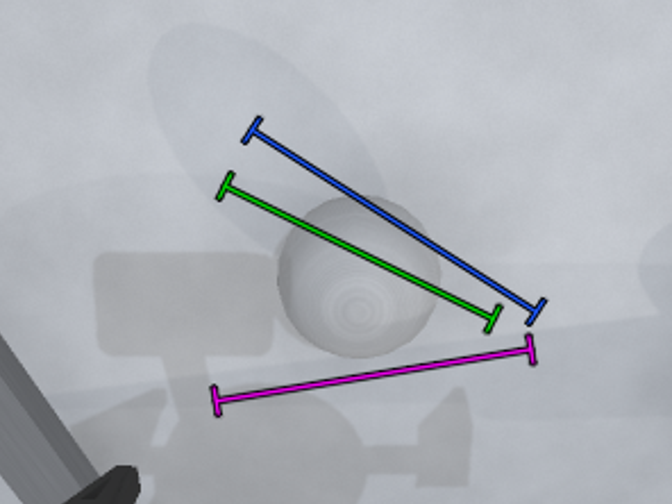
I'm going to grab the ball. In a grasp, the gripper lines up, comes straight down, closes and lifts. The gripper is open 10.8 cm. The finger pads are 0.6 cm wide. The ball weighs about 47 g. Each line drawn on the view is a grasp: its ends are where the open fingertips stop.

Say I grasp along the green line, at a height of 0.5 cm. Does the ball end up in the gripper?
Yes
